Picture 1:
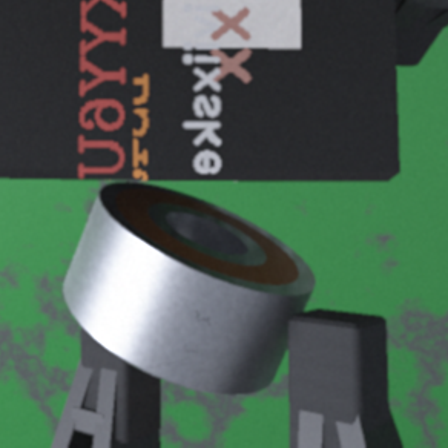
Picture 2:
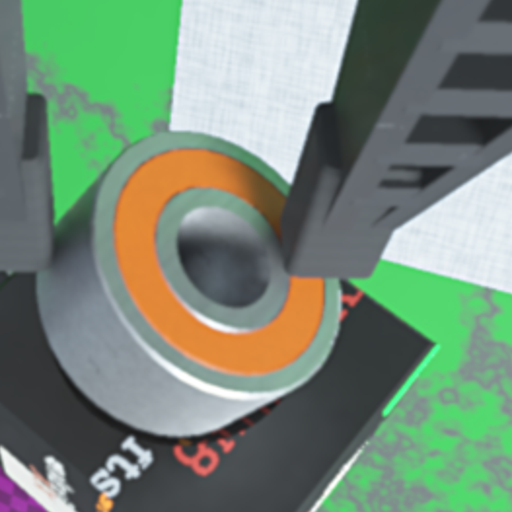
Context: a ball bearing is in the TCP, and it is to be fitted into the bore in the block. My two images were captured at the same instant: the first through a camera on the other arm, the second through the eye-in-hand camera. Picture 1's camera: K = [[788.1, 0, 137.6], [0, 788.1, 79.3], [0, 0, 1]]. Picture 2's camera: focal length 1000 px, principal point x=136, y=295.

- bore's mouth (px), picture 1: x=196, y=180
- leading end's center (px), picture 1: x=206, y=232
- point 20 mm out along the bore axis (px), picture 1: x=196, y=327
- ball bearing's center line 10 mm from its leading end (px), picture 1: x=180, y=297
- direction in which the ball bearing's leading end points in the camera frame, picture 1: [0.36, -0.92, -0.15]
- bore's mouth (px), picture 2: x=177, y=324
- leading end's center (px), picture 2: x=159, y=306
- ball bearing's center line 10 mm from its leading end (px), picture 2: x=204, y=272
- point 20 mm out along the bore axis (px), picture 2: x=190, y=243
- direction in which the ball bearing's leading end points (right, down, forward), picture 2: [-0.47, 0.38, 0.80]
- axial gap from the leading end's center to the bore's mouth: 7.0 mm
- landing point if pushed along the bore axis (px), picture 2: x=156, y=331
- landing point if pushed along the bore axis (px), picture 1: x=206, y=180
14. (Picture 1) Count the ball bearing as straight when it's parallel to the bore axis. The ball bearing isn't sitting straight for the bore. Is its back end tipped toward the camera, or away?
Away
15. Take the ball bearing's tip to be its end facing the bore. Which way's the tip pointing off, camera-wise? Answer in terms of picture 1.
Toward the camera.
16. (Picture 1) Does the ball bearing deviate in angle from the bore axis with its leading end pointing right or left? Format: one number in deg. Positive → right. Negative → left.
22
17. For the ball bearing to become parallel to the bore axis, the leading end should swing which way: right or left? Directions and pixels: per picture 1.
left
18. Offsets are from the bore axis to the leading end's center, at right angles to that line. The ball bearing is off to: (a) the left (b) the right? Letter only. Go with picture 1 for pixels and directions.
b
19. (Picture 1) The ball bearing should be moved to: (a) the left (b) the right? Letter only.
a
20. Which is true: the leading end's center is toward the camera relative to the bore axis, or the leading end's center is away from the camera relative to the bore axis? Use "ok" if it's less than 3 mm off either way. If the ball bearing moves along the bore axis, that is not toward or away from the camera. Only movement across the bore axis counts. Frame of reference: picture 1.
ok
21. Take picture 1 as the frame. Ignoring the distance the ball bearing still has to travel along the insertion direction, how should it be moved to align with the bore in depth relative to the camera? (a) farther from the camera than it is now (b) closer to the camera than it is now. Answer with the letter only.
a
